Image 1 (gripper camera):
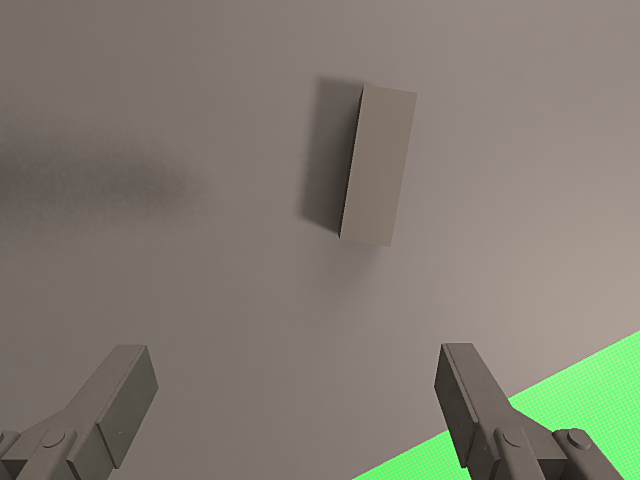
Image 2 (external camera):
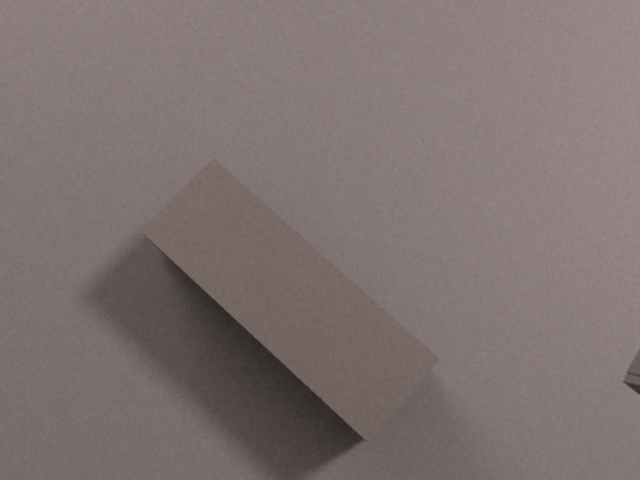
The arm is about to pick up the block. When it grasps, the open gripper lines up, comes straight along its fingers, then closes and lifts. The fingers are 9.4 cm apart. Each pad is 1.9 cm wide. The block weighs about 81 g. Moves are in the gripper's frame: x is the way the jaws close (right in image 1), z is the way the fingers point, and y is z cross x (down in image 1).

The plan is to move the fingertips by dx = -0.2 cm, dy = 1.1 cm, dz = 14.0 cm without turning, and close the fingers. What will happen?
A finger hits the block on the way in.

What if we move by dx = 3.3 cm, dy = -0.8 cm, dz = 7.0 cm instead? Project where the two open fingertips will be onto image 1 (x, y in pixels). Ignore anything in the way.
(274, 247) and (467, 245)

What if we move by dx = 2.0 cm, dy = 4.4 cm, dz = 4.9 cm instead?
(251, 359) and (439, 358)

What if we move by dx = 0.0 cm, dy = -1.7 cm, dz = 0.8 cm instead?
(152, 310) and (437, 308)
